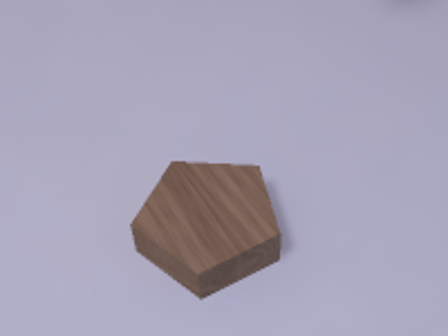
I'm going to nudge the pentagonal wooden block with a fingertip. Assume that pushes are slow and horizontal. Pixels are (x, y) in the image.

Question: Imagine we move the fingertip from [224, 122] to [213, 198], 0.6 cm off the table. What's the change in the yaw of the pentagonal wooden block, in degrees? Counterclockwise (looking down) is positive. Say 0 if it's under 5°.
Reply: 0
